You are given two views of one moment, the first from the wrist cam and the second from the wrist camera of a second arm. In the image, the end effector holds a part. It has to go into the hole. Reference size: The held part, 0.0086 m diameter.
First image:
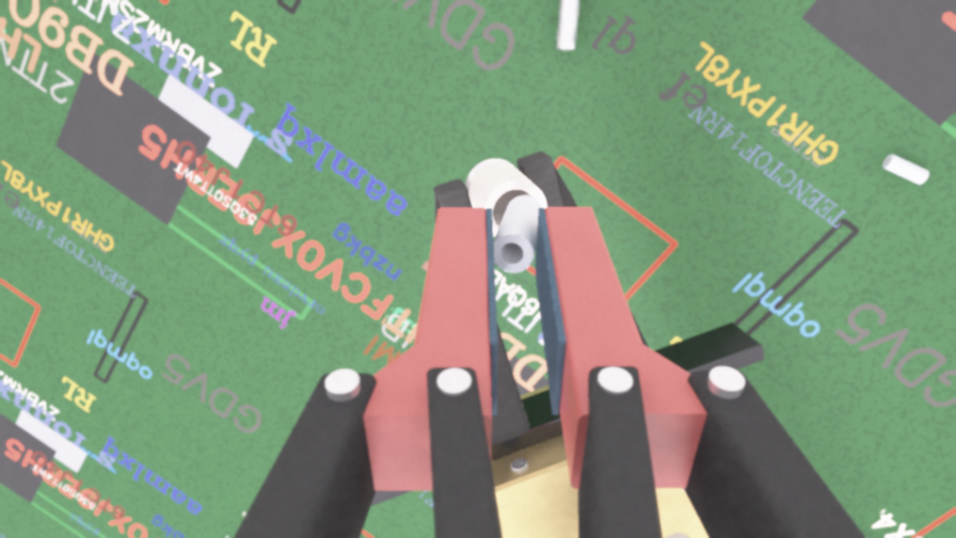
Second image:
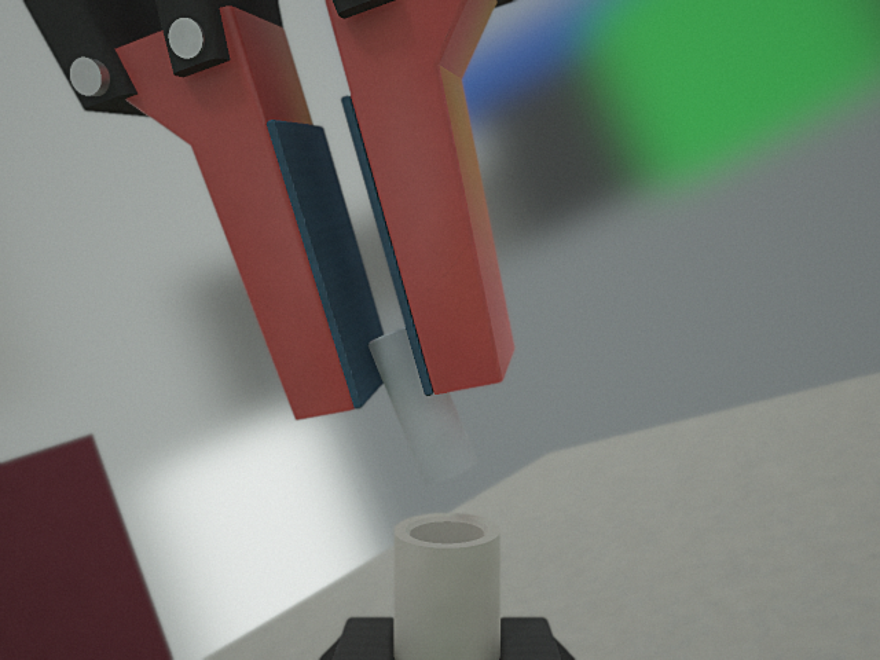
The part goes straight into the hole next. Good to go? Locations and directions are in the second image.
Not yet. Swing the part's back end 22° right and 3° towards the camera, pivoting on its tip. Shift the part 2 mm towards the camera. Then slide it straight in.
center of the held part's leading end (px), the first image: [525, 213]
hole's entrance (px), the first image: [515, 212]
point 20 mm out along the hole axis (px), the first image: [540, 240]
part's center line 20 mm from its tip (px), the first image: [513, 248]
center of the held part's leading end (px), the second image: [451, 472]
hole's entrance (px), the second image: [447, 528]
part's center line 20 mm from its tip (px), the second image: [400, 347]
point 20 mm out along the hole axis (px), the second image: [447, 391]
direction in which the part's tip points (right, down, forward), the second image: [0.38, 0.92, -0.03]
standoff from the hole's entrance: 8 mm
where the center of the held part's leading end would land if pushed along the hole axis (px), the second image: [451, 524]
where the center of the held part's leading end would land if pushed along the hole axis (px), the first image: [516, 203]
